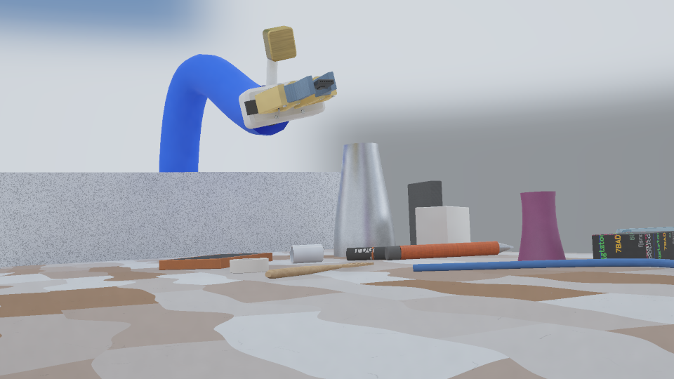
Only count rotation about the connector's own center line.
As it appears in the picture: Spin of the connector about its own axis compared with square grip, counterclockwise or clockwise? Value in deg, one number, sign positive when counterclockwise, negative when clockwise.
-10.7
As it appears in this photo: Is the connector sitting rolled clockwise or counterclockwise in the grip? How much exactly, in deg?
Clockwise, 10.7°
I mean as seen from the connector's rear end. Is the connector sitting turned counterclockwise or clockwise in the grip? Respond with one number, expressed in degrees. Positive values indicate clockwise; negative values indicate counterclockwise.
-10.7
